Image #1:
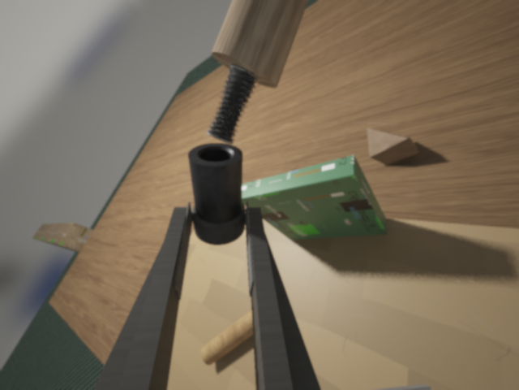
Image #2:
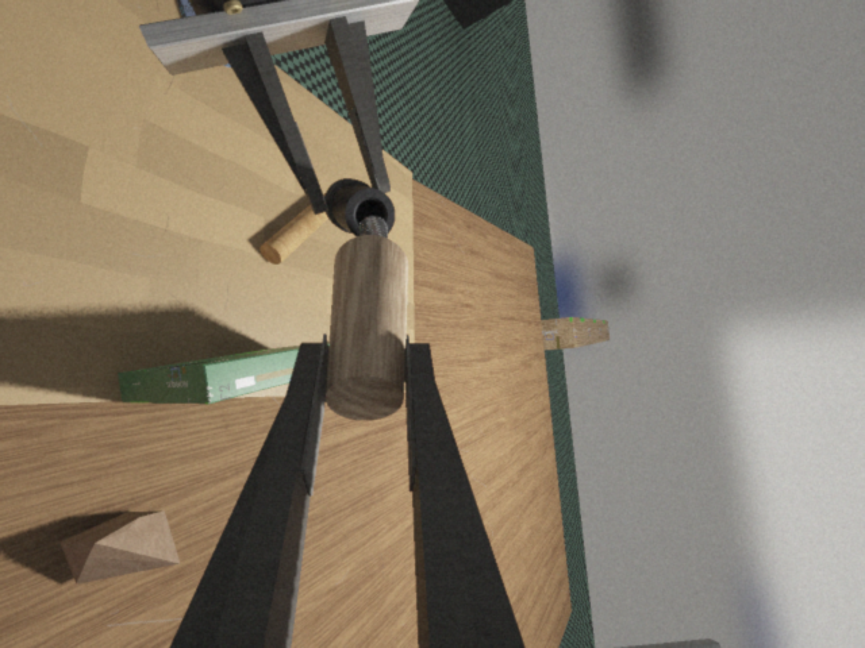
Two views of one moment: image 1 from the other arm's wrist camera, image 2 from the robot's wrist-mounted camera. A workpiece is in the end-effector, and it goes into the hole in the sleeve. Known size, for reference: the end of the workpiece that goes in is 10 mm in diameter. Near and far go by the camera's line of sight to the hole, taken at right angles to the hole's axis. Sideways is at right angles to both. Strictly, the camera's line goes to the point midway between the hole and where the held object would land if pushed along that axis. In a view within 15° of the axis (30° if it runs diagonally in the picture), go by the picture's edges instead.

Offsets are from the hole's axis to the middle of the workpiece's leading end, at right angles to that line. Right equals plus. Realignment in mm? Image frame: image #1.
-1.5 mm

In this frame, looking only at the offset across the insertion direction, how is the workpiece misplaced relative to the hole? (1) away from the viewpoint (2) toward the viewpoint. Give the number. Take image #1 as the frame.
1

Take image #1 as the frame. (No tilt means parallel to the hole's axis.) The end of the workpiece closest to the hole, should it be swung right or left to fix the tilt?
It should be swung right.

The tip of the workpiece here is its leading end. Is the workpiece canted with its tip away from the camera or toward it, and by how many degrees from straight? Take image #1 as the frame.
Tip toward the camera, 15°
